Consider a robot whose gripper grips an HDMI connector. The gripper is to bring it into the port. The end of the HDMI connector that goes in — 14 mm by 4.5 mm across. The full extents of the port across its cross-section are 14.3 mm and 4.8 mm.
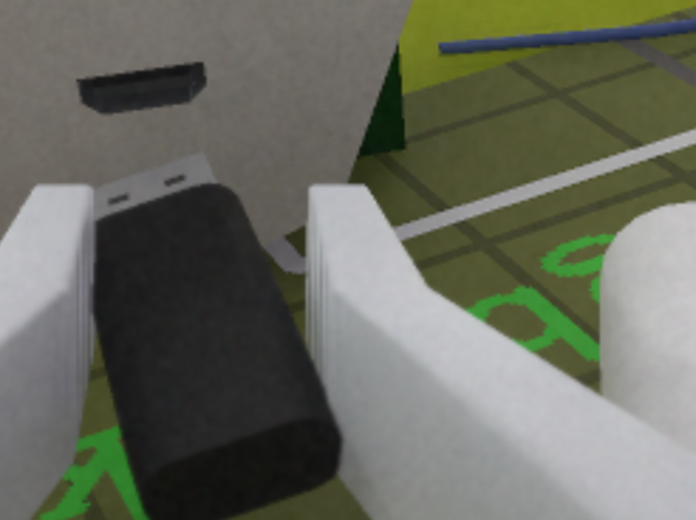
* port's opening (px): x=143, y=89
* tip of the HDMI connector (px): x=146, y=189
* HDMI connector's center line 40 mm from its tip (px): x=219, y=405
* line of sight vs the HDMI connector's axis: 29°
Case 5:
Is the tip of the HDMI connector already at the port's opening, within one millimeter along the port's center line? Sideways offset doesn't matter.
no
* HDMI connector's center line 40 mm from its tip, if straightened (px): x=155, y=418
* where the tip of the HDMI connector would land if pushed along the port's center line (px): x=144, y=135
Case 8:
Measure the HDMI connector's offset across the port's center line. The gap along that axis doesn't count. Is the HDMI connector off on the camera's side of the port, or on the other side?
the other side
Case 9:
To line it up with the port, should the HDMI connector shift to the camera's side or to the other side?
the camera's side
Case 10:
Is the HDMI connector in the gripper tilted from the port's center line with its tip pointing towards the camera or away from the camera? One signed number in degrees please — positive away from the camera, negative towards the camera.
1
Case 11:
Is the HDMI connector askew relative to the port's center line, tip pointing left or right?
left
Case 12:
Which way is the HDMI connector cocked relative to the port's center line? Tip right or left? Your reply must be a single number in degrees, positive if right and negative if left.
-8
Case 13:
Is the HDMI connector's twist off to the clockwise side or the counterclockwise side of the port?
counterclockwise
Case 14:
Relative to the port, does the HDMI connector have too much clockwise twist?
No.
